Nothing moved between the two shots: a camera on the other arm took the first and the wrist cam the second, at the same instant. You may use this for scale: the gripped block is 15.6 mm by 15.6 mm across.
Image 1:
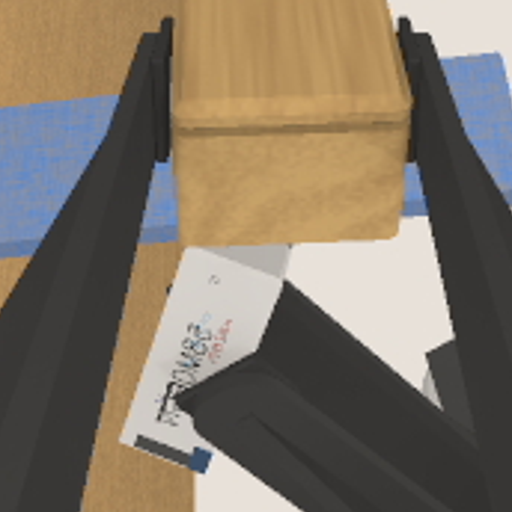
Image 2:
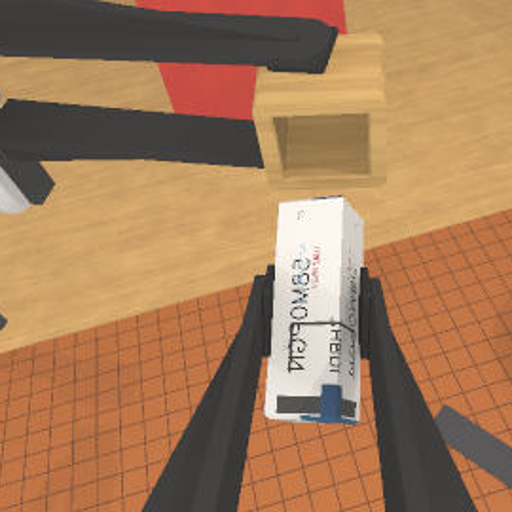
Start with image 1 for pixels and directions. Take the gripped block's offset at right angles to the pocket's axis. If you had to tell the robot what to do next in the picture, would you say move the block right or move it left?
I'd say move it right.
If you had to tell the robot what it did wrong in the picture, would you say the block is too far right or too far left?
I'd say it's too far left.
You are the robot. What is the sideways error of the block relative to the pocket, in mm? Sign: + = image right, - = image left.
-6 mm
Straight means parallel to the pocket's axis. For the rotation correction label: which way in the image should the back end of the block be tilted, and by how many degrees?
Right, 15.8°
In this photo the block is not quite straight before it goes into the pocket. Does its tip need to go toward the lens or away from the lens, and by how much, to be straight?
Toward the lens, 3.3°
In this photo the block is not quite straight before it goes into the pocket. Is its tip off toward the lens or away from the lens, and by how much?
Away from the lens, 3.3°
